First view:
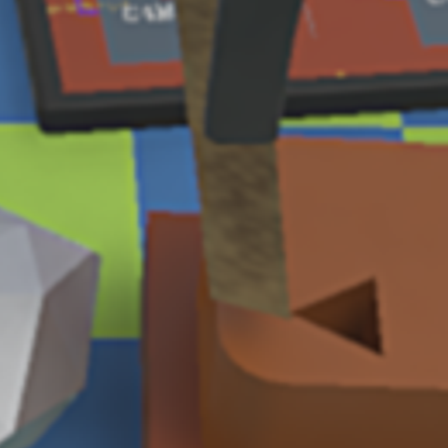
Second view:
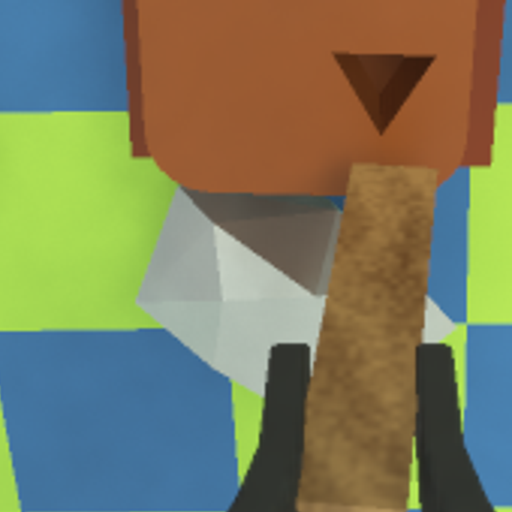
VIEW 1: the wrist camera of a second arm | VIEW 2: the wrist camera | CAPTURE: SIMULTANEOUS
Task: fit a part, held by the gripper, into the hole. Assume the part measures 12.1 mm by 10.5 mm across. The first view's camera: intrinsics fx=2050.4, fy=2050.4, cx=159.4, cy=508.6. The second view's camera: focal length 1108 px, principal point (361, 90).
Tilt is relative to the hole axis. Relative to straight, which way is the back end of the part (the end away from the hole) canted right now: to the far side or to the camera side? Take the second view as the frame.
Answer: Far side
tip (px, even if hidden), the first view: (262, 296)
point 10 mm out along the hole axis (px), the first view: (360, 267)
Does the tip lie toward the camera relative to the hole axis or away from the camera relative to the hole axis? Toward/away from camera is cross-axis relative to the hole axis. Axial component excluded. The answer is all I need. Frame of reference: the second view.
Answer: away
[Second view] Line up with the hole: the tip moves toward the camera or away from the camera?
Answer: toward
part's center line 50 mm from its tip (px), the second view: (355, 472)
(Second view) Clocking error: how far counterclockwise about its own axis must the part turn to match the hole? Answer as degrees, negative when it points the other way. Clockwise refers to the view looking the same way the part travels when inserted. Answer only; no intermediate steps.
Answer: -2
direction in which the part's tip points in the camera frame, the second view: [0.11, -0.55, 0.83]
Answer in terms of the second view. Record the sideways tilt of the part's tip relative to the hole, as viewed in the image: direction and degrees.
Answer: Right, 7°
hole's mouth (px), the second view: (383, 82)
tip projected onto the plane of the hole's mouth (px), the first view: (257, 323)
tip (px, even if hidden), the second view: (395, 181)
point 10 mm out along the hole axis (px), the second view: (384, 111)
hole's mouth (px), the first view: (349, 315)
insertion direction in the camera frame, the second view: [0.00, -0.40, 0.92]
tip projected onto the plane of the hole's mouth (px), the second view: (394, 163)
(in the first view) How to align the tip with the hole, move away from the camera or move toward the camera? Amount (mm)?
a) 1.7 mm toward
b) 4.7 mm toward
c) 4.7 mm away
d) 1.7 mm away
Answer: c
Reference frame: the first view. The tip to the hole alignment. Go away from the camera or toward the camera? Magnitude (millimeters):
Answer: away, 4.7 mm
